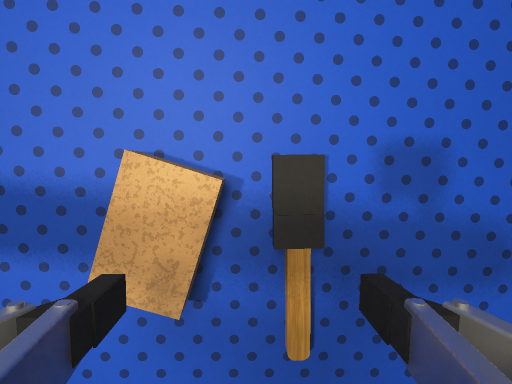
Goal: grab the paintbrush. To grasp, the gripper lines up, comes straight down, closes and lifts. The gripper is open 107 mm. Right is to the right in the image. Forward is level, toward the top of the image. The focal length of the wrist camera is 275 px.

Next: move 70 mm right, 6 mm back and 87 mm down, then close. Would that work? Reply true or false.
true

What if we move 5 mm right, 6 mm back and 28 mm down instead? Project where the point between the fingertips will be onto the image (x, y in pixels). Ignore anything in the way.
[254, 279]

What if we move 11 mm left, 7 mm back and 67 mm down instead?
[230, 258]

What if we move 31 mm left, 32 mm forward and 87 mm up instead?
[0, 371]

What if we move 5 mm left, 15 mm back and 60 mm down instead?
[238, 272]

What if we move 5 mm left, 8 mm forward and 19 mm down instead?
[235, 260]

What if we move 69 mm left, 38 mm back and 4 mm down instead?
[99, 366]

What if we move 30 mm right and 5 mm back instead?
[308, 301]

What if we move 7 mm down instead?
[245, 285]
